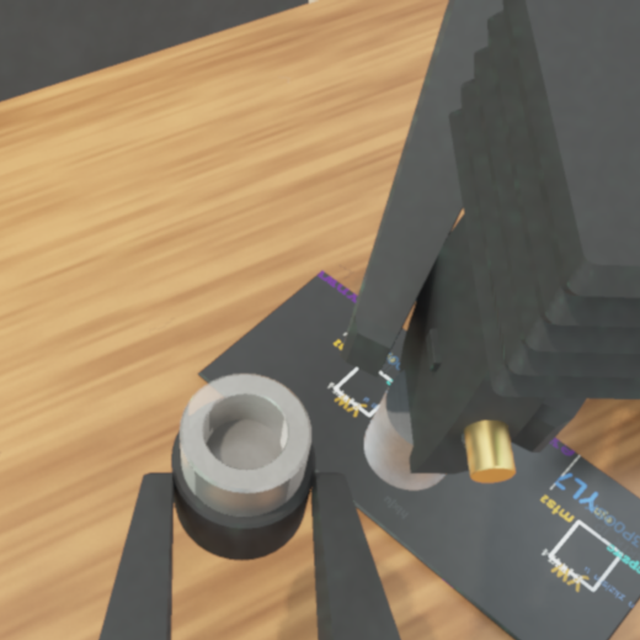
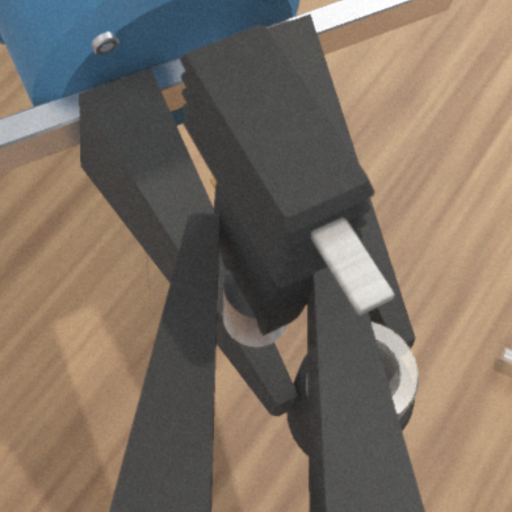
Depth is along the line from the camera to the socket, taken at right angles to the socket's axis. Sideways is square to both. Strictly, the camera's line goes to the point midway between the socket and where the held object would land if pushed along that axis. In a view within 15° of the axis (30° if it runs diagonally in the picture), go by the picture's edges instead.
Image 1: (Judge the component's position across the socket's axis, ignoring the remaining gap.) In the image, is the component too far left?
No
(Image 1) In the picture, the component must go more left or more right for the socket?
More left
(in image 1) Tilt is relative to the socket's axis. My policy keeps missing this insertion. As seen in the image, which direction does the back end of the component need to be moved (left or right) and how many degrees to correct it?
Left, 3.6 degrees
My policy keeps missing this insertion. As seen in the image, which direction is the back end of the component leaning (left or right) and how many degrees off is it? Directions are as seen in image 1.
Right, 3.6 degrees
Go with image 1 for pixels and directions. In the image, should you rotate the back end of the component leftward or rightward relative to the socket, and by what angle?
Leftward, 3.6°
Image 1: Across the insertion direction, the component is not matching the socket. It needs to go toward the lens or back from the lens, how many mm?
Back from the lens, 5.6 mm.
